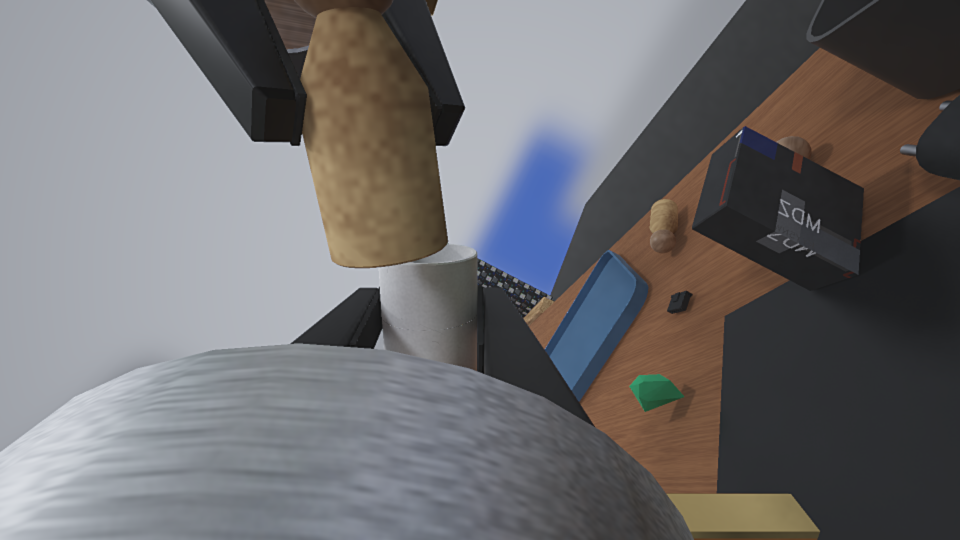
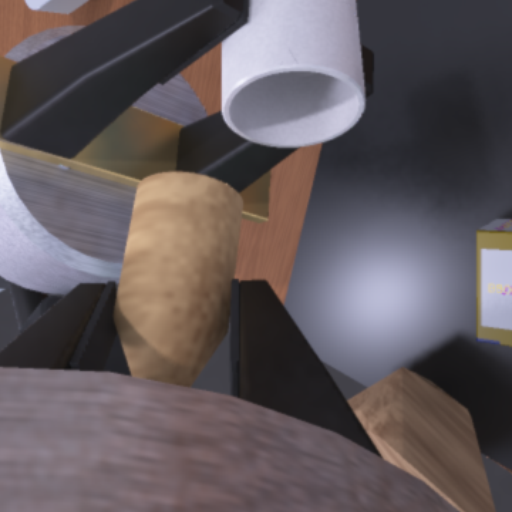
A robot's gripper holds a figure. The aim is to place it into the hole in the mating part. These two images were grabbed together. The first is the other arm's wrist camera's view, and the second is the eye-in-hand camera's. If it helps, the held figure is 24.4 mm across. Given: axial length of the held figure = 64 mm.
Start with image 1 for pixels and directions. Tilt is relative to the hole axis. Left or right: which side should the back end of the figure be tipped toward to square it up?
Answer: Right
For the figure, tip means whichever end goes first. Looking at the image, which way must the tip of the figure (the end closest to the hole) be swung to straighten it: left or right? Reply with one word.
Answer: left
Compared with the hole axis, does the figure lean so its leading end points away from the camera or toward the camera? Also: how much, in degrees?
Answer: 2.9° away
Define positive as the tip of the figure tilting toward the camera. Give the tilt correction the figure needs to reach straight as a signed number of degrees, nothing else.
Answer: 2.9
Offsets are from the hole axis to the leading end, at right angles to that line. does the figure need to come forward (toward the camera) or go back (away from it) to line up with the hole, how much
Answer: back, 31 mm
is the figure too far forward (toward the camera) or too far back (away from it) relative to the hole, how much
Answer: too far forward, 31 mm
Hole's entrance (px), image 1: x=428, y=252
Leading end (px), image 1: x=391, y=250
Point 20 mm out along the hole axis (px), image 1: x=425, y=181
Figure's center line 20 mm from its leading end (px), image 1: x=373, y=152
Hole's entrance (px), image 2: x=293, y=111
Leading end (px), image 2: x=190, y=196
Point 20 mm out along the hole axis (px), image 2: x=298, y=203
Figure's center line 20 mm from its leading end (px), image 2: x=178, y=278
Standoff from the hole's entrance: 7 mm
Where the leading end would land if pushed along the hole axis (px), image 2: x=191, y=167
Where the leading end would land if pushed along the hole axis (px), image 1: x=393, y=283
